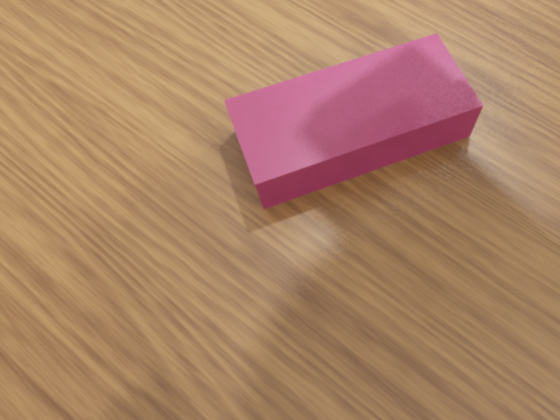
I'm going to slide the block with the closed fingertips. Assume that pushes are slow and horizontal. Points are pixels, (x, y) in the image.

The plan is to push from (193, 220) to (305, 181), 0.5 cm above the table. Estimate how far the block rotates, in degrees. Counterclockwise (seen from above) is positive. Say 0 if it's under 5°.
10
